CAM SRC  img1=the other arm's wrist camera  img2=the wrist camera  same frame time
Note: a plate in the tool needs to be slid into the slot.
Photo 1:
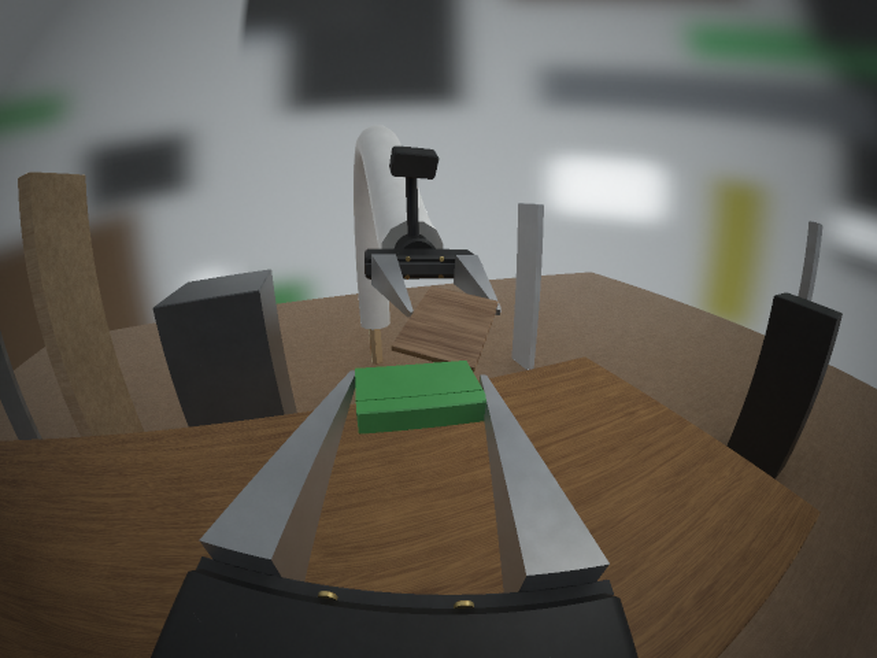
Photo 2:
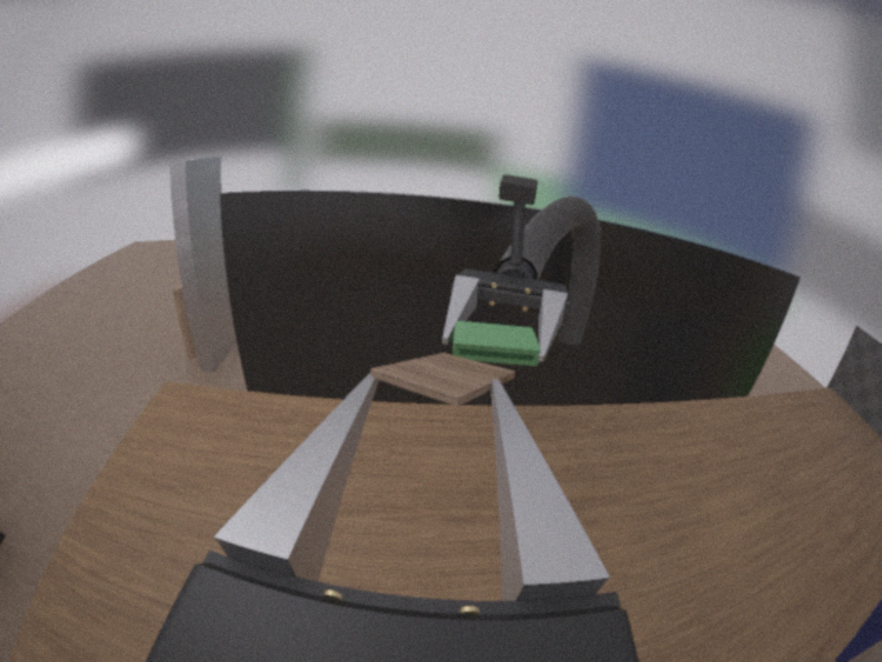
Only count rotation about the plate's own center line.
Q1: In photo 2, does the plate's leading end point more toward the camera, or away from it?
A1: Away
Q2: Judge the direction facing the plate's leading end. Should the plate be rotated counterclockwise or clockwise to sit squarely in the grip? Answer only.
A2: Clockwise
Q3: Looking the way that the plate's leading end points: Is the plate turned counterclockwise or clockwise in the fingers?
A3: Clockwise
